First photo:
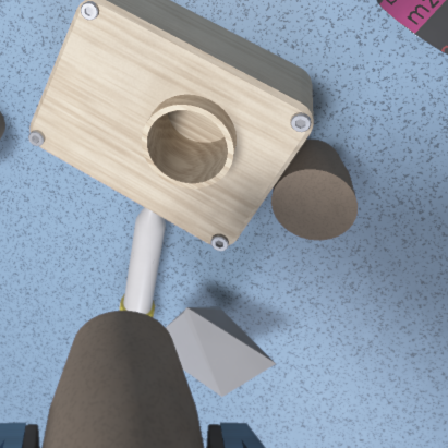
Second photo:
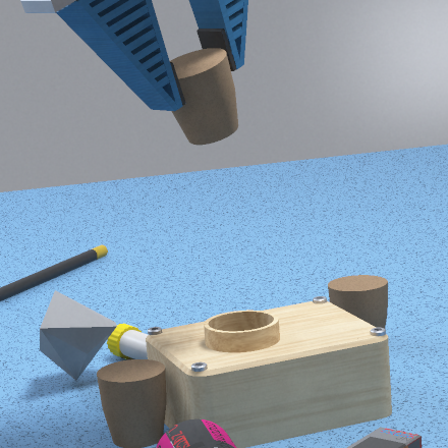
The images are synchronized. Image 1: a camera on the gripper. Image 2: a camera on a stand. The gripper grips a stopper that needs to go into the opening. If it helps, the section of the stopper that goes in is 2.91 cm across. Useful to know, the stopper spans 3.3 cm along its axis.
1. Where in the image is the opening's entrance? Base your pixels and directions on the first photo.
(186, 147)
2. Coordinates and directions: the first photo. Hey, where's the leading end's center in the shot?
(123, 350)
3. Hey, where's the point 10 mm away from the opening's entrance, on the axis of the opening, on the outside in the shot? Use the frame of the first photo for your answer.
(180, 161)
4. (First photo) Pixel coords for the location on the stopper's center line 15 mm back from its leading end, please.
(123, 414)
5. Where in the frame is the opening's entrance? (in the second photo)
(241, 321)
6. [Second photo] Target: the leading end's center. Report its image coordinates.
(213, 132)
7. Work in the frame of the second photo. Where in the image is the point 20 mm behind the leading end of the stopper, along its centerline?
(200, 91)
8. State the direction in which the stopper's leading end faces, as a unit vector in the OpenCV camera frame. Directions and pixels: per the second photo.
[0.31, 0.84, 0.45]
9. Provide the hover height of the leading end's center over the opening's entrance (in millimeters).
86.1
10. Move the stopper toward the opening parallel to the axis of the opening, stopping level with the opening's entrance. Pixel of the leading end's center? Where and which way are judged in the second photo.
(229, 321)
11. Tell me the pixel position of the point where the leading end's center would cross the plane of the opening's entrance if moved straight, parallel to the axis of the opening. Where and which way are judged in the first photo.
(193, 160)
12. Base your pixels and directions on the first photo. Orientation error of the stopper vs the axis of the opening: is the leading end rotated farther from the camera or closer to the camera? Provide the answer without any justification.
Farther
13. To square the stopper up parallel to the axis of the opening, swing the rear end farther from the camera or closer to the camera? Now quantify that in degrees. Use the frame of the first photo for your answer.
6 degrees farther
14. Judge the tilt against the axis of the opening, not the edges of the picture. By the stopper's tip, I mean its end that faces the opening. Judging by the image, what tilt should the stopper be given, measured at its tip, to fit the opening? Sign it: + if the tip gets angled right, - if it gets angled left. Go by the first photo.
16°
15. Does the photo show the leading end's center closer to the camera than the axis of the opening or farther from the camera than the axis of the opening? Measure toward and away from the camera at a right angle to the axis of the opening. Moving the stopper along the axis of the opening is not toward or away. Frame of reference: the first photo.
Farther
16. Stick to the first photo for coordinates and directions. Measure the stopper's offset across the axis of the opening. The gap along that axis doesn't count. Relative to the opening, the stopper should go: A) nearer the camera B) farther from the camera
A
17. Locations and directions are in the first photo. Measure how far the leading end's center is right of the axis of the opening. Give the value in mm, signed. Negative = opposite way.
4.0
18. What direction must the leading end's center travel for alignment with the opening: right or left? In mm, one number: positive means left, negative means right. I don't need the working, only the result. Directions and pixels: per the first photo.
4.0
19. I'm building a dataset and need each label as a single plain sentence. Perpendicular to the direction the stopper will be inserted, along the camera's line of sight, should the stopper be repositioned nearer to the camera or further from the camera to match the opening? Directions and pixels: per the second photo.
It should be repositioned nearer to the camera.
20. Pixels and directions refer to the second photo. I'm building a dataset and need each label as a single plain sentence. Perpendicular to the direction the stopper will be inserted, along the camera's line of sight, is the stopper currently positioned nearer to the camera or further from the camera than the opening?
It is positioned further from the camera.
